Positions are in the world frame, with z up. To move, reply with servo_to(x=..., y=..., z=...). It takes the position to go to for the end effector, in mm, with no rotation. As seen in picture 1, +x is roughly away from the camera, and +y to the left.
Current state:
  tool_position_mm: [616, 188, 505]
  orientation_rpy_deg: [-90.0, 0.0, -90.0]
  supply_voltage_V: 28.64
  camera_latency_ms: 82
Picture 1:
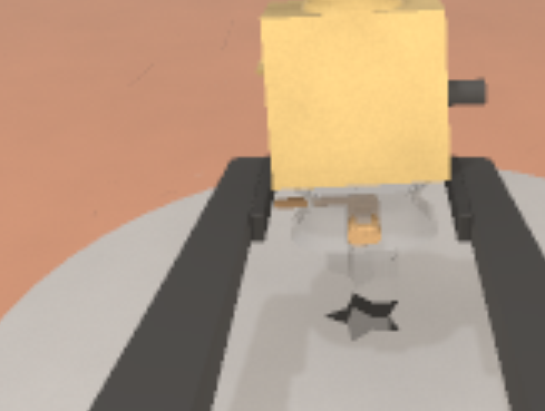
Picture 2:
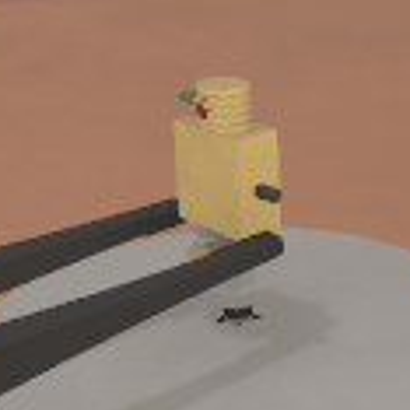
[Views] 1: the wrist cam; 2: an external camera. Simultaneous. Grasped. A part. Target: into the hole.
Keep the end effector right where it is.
servo_to(x=616, y=188, z=505)
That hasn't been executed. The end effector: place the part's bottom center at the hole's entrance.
servo_to(x=618, y=188, z=493)
